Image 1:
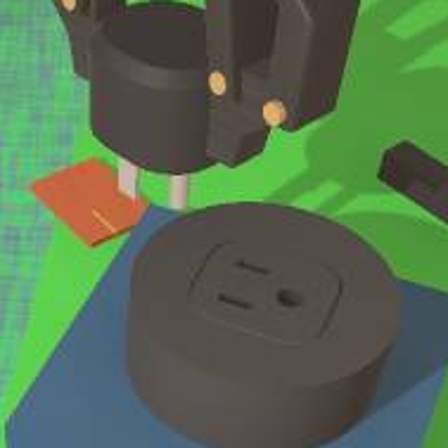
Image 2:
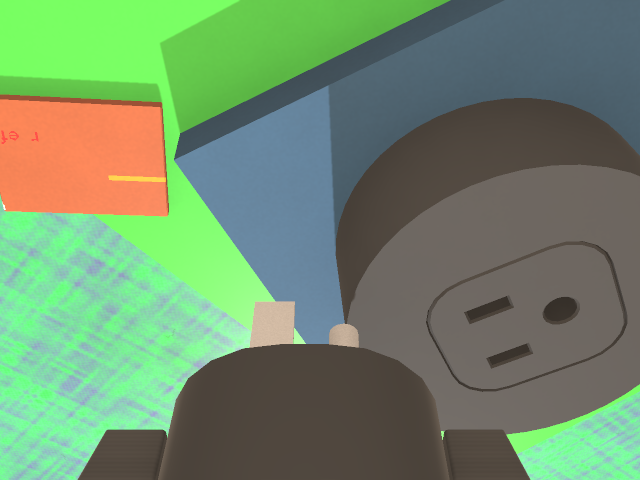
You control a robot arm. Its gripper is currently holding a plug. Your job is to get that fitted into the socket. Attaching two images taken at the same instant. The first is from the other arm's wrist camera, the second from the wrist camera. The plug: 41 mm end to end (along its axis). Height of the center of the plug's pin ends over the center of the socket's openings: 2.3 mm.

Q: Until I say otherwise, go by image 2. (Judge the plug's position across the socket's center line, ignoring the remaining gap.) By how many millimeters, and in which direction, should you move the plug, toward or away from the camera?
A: 13 mm away from the camera
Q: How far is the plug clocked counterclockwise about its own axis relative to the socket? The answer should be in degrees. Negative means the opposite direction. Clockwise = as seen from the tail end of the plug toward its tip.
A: -26
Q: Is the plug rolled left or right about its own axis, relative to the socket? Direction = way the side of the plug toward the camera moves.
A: right
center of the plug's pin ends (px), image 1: (162, 194)
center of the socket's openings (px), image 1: (266, 289)
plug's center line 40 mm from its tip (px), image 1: (170, 37)
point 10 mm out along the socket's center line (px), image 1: (273, 255)
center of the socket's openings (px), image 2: (528, 323)
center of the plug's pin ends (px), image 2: (307, 332)
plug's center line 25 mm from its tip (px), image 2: (305, 463)
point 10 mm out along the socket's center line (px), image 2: (547, 366)
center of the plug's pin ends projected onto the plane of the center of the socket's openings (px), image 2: (307, 322)
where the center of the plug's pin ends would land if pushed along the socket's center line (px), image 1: (161, 201)
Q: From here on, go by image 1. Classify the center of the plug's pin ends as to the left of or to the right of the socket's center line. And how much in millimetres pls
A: left, 27 mm
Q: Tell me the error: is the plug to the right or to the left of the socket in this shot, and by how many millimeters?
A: To the left, 27 millimeters
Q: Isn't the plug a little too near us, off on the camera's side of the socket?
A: No
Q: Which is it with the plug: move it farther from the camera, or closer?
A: Move it closer to the camera, 27 mm.
